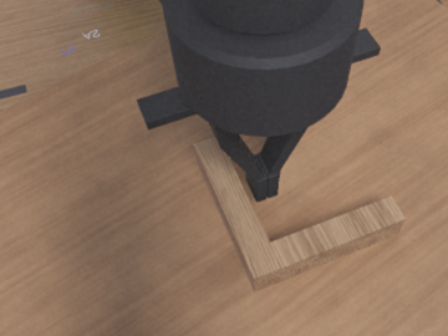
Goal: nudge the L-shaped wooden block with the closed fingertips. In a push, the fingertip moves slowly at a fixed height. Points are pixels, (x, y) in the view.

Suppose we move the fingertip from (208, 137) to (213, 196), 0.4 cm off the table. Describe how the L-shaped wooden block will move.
It slides, and turns counterclockwise by about 15° (seen from above).
